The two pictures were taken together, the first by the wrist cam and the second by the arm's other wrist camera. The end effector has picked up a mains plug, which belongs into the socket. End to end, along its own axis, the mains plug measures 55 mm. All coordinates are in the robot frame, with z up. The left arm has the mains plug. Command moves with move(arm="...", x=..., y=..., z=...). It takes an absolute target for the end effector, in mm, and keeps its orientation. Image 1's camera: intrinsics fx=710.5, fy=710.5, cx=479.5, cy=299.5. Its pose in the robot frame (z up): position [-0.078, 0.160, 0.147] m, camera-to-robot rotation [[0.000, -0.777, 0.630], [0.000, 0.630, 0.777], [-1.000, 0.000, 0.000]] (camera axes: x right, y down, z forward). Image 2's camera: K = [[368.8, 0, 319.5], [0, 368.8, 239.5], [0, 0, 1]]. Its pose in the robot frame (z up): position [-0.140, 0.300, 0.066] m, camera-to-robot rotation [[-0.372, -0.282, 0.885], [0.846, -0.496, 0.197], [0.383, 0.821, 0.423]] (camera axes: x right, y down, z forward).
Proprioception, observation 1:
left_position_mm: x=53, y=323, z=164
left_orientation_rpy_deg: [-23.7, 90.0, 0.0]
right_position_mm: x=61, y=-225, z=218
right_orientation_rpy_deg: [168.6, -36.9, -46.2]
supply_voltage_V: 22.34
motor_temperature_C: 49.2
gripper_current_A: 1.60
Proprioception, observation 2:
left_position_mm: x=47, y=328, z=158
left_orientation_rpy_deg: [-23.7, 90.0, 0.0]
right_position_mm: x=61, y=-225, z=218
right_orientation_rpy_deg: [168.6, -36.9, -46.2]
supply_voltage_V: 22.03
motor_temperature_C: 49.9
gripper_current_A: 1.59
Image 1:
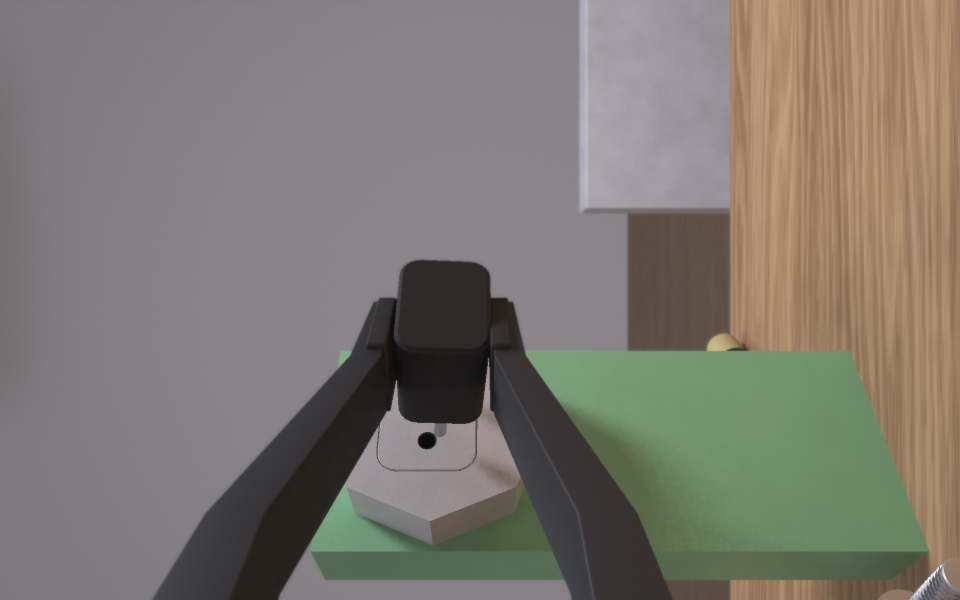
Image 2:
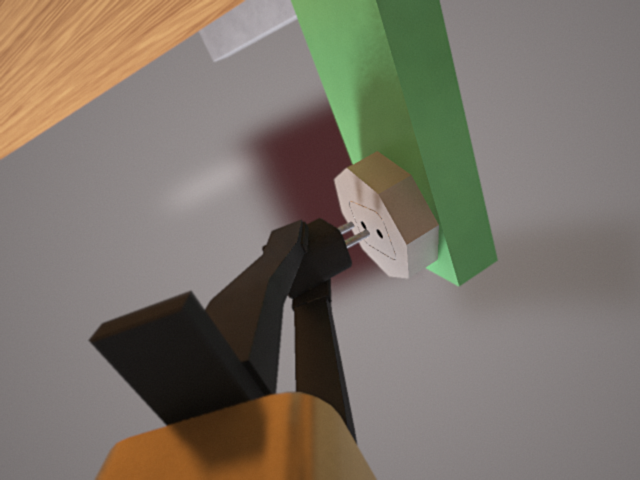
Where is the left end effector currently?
x=47, y=328, z=158
